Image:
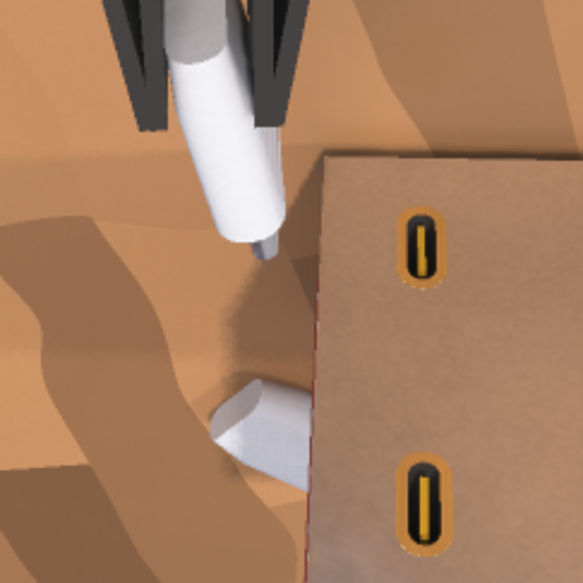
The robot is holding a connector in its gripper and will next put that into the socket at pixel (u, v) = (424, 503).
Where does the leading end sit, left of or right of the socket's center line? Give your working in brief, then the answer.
Leading end at (263, 224), socket at (424, 503)
Gap along the axis ≈ 25.4 mm
Pushed straight in, it lands at (275, 386)
Its miss has a component of 144.9 px left
Scale that way ≈ 10.3 px/mm
Offset = 144.9 / 10.3 = 14.1 mm
Answer: left
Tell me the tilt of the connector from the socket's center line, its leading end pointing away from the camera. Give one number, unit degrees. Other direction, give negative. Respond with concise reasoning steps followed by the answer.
Leading end at (263, 224)
20 mm back along its center line: (218, 81)
If it were straight, that would be at (252, 72)
The difference has a component of 6.6 px toward the camera
At about 8.58 px/mm, that's 6.6 / 8.58 = 0.8 mm
Its tail end leans asin(0.8 / 20) = 2° that way, so its leading end points away from the camera
Answer: +2
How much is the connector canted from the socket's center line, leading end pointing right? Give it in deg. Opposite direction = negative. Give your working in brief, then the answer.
Leading end at (263, 224)
20 mm back along its center line: (218, 81)
If it were straight, that would be at (252, 72)
The difference has a component of 34.6 px left
At about 11.92 px/mm, that's 34.6 / 11.92 = 2.9 mm
Its tail end leans asin(2.9 / 20) = 8° that way, so its leading end points right
Answer: +8
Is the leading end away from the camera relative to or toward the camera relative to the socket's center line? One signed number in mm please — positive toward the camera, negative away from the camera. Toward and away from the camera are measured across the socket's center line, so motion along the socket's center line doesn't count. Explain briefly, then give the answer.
Leading end at (263, 224), socket at (424, 503)
Gap along the axis ≈ 25.4 mm
Pushed straight in, it lands at (275, 386)
Its miss has a component of 117.1 px away from the camera
Scale that way ≈ 8.89 px/mm
Offset = 117.1 / 8.89 = 13.2 mm
Answer: -13.2
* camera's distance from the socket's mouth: 18.0 cm
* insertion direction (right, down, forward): [0.10, 0.73, 0.67]
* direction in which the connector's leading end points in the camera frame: [0.24, 0.70, 0.68]
